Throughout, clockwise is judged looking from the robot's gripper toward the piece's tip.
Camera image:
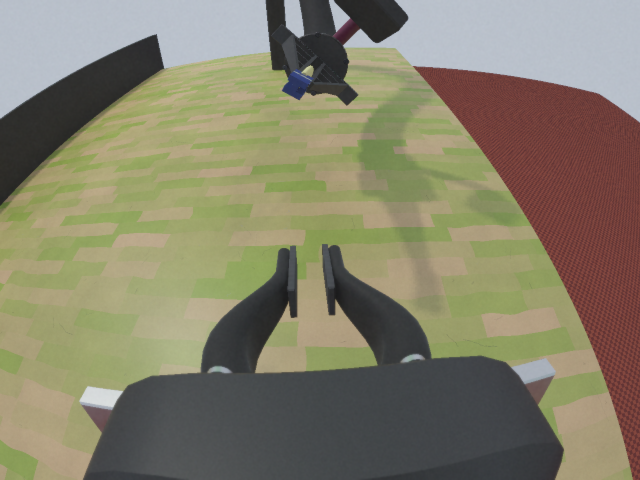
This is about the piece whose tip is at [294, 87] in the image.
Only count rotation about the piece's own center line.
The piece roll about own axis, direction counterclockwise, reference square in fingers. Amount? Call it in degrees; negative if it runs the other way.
-15
